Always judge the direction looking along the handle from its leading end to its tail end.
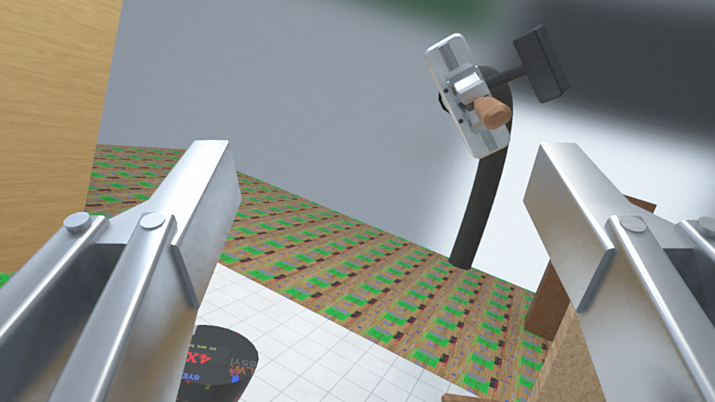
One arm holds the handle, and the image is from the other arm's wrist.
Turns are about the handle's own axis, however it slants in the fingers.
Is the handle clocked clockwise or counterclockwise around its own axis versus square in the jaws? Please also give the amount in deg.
counterclockwise, 6°
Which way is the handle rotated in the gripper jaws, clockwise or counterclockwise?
counterclockwise
